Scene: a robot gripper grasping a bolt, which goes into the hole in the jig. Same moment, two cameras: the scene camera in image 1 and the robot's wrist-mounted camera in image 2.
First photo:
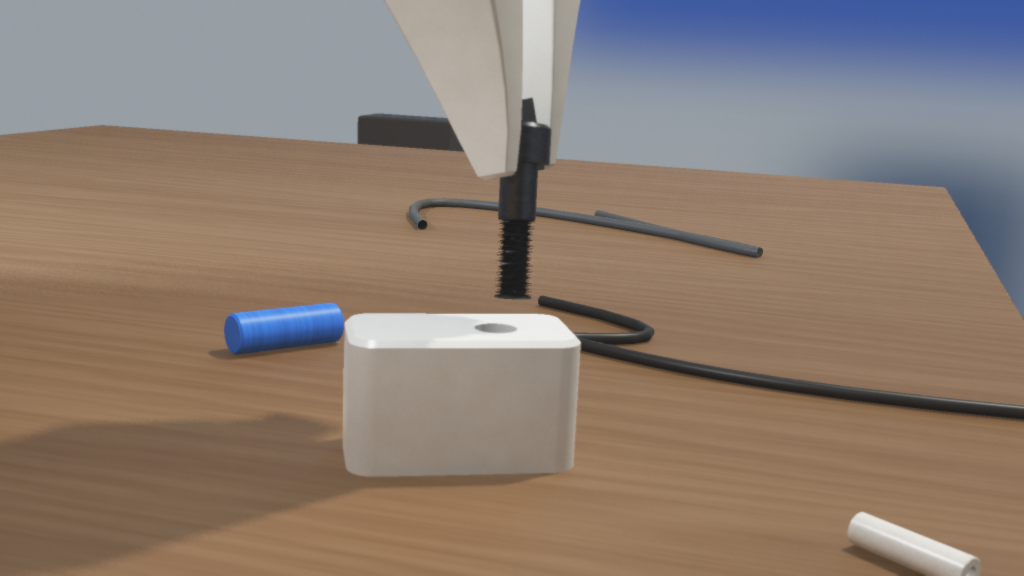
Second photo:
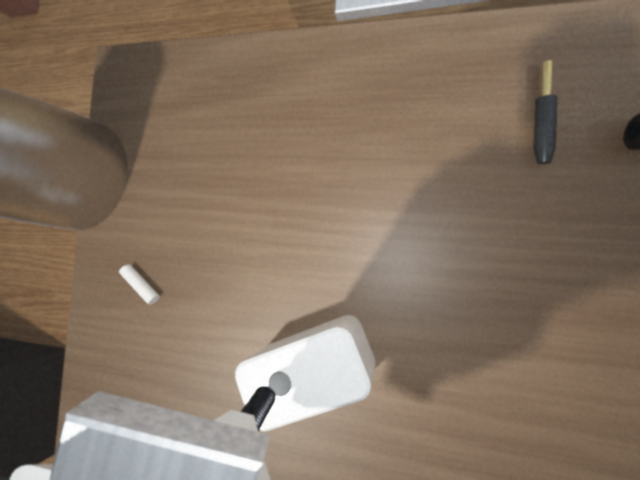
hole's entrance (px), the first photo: x=496, y=328
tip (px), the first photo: x=512, y=298
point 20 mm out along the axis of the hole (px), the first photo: x=499, y=251
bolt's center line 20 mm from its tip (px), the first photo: x=516, y=220
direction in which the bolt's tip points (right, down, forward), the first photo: [-0.05, 1.00, 0.04]
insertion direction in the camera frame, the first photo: [-0.05, 0.98, 0.21]
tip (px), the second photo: x=265, y=395
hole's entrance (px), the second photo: x=279, y=383
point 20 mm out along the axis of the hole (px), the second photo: x=261, y=403
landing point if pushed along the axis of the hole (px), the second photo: x=272, y=388
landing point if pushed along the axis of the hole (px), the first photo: x=511, y=327
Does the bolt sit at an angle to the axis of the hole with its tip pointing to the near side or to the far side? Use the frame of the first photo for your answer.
near side
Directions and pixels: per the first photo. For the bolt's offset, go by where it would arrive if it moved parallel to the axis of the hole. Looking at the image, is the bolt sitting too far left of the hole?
No
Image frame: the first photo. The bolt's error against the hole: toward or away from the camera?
Away
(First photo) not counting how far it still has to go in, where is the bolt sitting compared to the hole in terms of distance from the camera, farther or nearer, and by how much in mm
farther, 1.7 mm
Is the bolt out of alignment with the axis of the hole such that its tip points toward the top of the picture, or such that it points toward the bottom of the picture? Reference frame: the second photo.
up
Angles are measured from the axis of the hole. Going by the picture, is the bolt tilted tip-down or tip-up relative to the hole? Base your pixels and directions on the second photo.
tip-up
